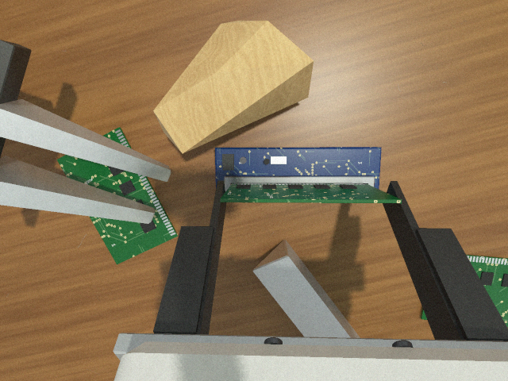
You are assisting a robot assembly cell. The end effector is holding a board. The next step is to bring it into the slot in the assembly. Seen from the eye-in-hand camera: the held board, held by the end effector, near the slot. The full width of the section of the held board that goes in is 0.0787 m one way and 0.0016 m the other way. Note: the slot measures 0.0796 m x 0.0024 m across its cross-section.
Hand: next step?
It's lined up and straight, so push it straight in.
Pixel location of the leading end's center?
(299, 185)
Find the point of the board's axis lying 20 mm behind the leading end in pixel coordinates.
(302, 190)
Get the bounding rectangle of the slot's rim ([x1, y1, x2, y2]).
[232, 183, 366, 187]
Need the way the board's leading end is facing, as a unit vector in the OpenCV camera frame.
[0.04, -0.16, 0.99]
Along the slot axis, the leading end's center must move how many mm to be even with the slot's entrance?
Can't tell exactly when looking along the axis: probably 0 to 10 mm. A look from the side would help.
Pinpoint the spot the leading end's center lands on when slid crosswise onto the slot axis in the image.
(298, 185)
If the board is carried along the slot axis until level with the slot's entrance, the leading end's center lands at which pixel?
(298, 185)
